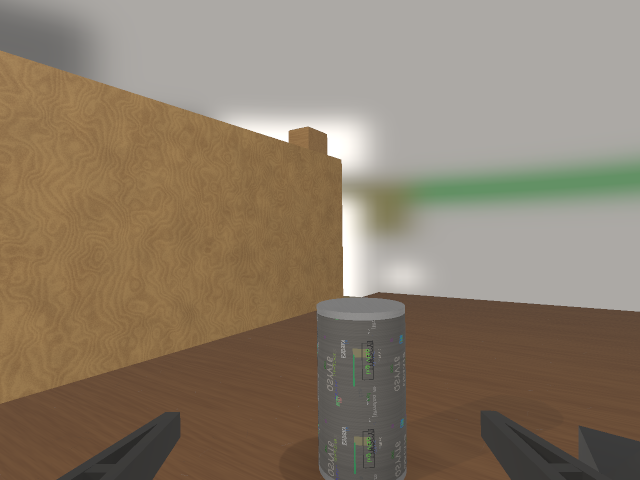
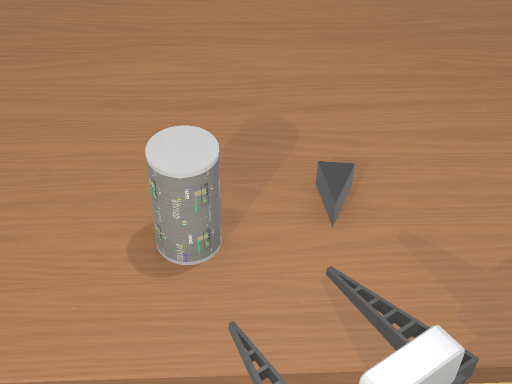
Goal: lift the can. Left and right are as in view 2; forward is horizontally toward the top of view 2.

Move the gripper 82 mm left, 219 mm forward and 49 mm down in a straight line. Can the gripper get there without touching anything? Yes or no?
No
